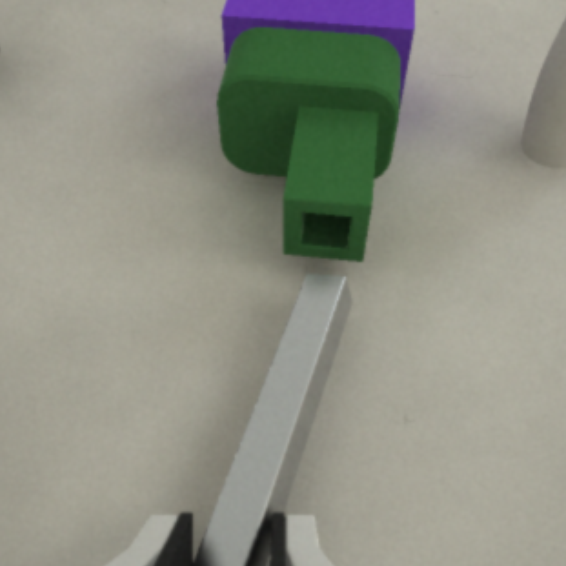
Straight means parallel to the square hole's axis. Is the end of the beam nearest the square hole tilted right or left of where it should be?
right
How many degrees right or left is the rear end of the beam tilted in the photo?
11° left.
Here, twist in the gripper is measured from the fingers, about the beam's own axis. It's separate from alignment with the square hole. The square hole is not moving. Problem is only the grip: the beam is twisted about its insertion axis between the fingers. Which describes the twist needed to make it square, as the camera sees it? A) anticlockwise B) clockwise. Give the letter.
B
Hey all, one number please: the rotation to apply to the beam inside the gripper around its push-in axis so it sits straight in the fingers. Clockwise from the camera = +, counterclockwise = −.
15°
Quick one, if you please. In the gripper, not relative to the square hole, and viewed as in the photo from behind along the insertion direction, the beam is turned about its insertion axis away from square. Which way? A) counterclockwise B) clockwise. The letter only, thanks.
A
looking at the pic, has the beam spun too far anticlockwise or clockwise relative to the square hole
anticlockwise
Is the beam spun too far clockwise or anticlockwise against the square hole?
anticlockwise
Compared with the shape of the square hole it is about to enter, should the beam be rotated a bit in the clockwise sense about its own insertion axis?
Yes
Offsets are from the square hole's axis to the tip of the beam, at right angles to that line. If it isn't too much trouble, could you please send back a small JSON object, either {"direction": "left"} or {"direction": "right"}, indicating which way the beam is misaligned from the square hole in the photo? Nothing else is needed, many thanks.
{"direction": "right"}
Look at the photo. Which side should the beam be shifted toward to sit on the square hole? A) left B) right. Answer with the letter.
A
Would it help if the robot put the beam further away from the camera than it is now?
No
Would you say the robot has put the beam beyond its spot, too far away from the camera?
Yes
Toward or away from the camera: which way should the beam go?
Toward the camera
